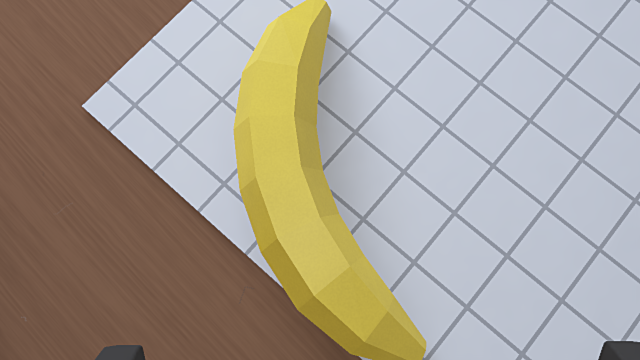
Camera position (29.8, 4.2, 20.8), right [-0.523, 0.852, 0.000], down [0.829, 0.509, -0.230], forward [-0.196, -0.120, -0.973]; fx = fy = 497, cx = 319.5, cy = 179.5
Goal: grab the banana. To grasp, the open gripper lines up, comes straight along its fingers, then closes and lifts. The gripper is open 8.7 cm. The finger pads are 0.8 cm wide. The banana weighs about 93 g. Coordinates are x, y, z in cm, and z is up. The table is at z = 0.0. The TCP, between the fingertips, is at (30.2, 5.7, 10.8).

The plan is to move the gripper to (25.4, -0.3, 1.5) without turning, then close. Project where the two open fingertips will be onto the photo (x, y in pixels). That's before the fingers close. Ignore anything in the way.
(173, 143) and (388, 141)

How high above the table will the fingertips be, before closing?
1.5 cm

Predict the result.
It's held firmly, and lifts cleanly.

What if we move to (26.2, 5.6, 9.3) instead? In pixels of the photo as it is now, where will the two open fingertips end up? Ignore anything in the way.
(263, 196) and (629, 193)

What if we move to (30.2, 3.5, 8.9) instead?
(96, 294) and (470, 290)
